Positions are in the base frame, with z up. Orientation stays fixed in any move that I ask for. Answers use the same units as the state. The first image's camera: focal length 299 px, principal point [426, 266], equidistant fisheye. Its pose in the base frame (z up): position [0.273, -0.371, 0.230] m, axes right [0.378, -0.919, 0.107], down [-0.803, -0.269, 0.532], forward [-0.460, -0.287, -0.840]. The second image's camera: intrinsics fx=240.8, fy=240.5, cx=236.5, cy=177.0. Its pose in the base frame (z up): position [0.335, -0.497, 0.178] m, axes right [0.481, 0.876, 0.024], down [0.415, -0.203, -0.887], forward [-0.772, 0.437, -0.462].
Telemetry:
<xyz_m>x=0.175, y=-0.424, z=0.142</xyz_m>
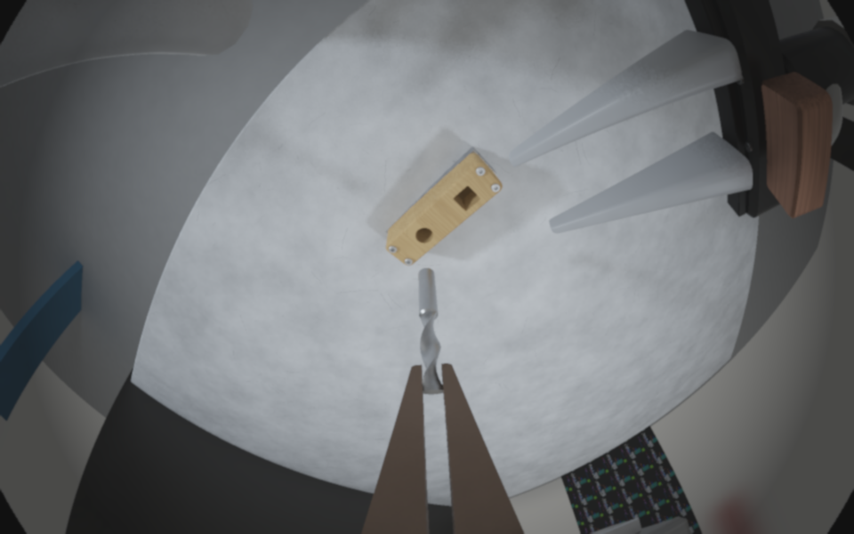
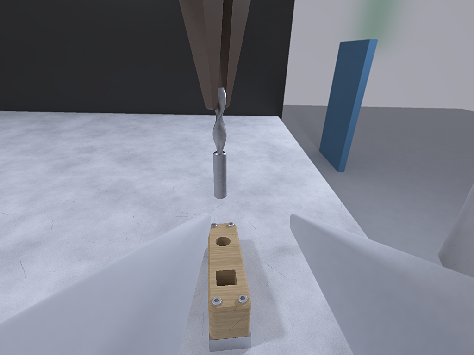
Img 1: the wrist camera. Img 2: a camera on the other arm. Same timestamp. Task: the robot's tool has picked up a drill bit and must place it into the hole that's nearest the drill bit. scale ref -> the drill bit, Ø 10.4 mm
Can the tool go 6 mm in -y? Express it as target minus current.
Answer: x=0.000, y=-0.006, z=0.000
